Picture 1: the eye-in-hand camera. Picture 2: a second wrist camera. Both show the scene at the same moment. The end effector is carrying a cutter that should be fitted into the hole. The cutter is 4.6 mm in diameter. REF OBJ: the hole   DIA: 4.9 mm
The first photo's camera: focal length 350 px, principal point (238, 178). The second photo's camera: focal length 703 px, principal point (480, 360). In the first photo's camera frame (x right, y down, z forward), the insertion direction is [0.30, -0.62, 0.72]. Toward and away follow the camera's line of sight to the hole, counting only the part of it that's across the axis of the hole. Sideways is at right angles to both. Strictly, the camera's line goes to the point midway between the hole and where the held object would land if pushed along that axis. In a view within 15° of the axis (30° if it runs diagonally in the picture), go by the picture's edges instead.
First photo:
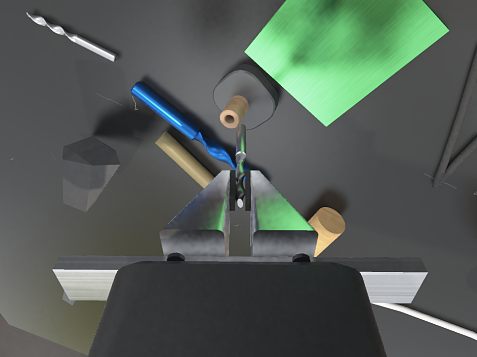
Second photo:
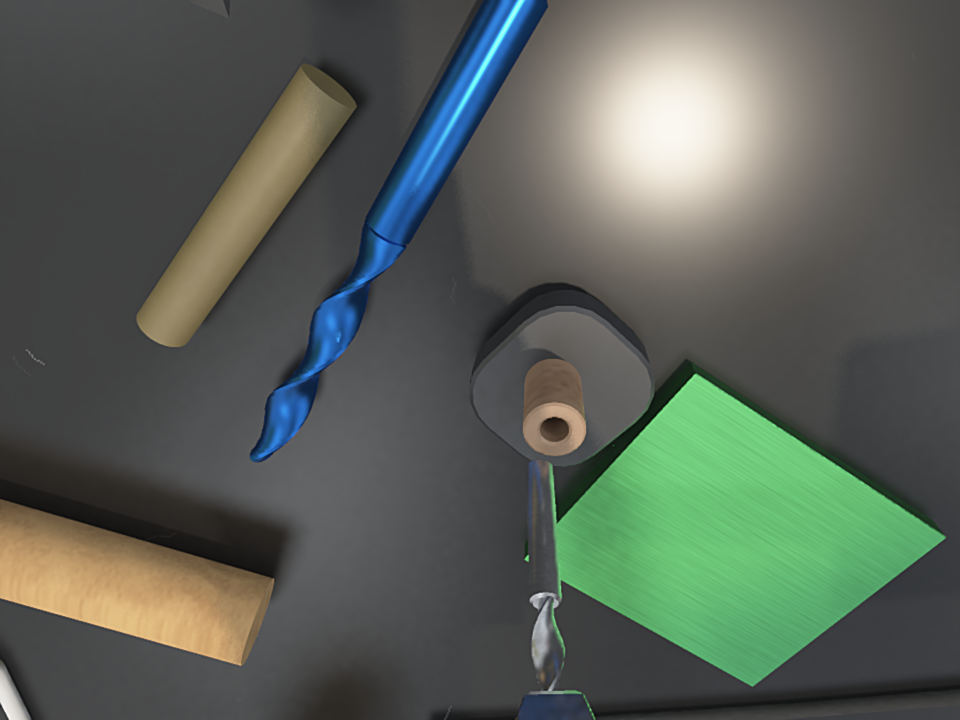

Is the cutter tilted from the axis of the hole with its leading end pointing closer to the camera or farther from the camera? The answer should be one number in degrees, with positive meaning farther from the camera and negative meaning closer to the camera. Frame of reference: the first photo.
9
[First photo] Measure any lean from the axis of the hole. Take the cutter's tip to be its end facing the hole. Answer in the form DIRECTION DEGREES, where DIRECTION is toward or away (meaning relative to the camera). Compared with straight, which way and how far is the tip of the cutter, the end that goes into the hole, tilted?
away 9
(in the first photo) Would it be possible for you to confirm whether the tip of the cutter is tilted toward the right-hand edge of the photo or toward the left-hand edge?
It is tilted toward the left-hand edge.
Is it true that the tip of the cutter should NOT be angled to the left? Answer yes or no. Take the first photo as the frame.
yes
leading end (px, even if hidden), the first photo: (241, 127)
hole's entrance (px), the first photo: (229, 119)
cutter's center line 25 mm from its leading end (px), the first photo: (240, 156)
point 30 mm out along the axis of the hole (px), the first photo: (207, 154)
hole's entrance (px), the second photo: (554, 431)
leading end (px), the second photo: (538, 466)
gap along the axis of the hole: 1 mm
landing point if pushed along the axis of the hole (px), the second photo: (538, 463)
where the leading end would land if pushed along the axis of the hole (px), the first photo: (241, 126)
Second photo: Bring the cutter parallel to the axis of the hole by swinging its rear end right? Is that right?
no
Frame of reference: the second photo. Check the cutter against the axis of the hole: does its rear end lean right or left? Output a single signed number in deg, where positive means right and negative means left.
2
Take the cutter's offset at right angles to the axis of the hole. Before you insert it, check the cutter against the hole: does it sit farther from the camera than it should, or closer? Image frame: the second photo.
Farther
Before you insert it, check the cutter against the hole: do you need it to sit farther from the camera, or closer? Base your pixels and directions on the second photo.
Closer
